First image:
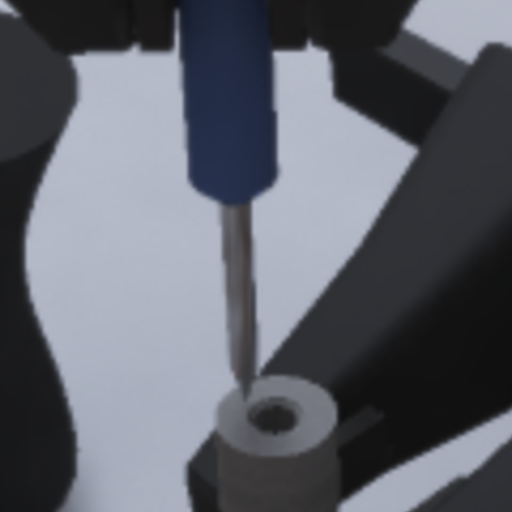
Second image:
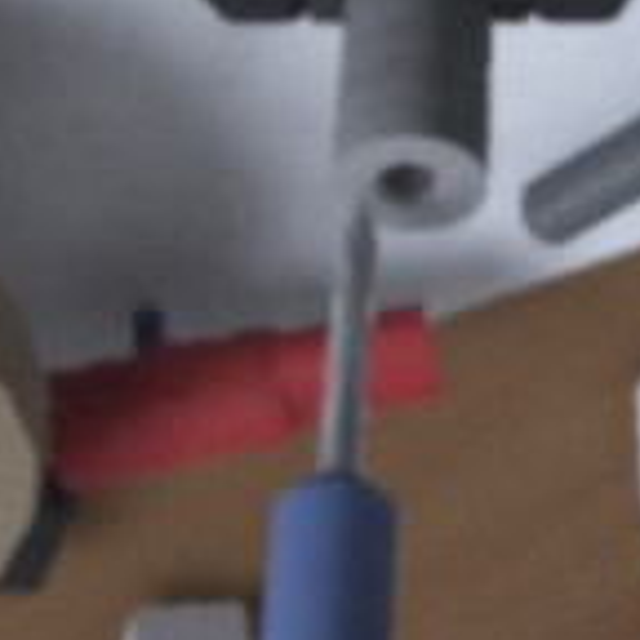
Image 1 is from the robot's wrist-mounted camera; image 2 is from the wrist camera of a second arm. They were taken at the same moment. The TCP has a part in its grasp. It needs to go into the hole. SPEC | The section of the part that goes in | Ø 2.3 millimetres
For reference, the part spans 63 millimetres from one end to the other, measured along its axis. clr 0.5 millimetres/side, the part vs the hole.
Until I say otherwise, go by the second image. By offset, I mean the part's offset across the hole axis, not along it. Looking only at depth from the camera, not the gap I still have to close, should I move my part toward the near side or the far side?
Toward the near side.
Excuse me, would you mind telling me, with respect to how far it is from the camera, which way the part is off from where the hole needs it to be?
Too far from the camera
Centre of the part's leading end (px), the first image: (246, 398)
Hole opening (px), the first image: (275, 415)
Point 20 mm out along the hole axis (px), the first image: (266, 200)
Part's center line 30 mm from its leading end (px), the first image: (227, 64)
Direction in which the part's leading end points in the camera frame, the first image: [0.01, 0.85, 0.53]
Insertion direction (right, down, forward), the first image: [0.01, 0.85, 0.53]
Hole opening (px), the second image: (409, 185)
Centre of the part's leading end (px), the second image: (361, 194)
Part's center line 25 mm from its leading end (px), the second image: (331, 585)
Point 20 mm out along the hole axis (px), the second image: (392, 488)
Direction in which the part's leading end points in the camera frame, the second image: [0.00, -0.78, 0.62]
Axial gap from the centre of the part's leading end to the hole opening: 0.2 mm
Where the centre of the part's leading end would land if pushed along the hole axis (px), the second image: (361, 191)
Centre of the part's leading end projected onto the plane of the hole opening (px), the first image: (246, 400)
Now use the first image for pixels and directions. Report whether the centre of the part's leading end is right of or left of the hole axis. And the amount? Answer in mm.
Left, 2.2 mm
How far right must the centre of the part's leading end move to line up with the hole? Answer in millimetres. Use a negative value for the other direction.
2.2
